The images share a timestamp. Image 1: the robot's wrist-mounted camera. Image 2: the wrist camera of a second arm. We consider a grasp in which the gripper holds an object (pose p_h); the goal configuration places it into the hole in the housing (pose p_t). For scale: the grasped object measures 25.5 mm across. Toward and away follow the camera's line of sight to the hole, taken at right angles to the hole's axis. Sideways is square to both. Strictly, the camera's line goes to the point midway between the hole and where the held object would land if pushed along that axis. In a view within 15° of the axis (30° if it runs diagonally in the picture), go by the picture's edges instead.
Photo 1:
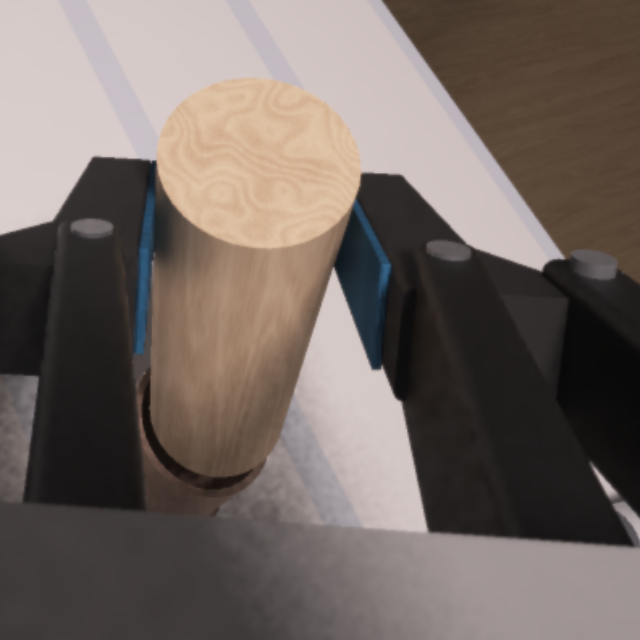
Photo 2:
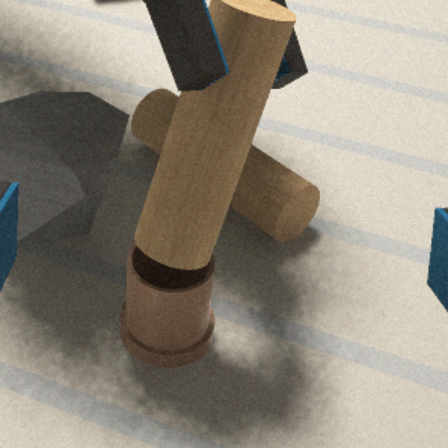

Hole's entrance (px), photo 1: (203, 419)
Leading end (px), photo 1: (216, 407)
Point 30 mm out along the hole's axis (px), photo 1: (270, 359)
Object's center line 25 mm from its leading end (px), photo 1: (225, 353)
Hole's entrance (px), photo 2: (171, 260)
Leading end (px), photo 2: (172, 246)
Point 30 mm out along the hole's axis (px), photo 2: (175, 189)
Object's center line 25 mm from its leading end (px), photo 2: (194, 179)
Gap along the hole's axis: 6 mm
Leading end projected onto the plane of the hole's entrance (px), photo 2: (171, 260)
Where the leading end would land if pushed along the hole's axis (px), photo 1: (204, 418)
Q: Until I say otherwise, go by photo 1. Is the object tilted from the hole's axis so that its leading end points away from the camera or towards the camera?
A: Away
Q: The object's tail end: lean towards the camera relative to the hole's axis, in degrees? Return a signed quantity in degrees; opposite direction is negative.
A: +15
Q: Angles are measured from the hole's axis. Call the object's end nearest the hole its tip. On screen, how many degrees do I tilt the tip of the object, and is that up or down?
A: 13°, up
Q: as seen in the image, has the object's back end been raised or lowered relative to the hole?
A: it's been raised.
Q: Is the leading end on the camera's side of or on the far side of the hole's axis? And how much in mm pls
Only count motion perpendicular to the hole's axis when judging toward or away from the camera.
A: 0 mm
